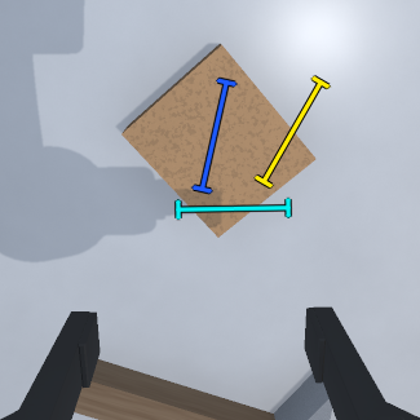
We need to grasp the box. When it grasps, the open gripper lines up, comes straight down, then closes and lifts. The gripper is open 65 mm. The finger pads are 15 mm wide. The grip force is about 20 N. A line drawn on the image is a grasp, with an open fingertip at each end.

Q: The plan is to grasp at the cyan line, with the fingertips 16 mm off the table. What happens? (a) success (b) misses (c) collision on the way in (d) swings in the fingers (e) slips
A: e
